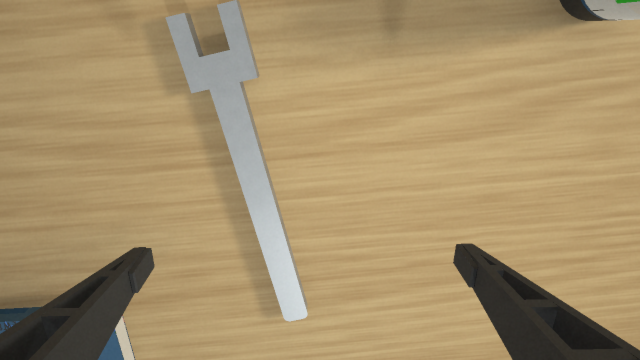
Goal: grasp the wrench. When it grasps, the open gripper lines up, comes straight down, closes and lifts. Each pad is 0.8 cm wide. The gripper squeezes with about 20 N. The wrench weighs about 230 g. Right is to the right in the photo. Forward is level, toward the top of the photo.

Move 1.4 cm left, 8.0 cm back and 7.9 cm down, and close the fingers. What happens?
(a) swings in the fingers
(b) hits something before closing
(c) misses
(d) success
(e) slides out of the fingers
a

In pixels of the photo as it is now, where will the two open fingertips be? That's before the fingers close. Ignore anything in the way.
(198, 296) and (370, 293)

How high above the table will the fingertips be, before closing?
0.5 cm

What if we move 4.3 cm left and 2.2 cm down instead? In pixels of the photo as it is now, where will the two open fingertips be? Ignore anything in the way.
(64, 229) and (331, 226)

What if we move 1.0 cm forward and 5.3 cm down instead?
(191, 176) and (416, 175)

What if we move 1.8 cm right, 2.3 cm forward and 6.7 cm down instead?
(232, 142) and (446, 142)

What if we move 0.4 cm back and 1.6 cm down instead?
(170, 244) and (438, 240)
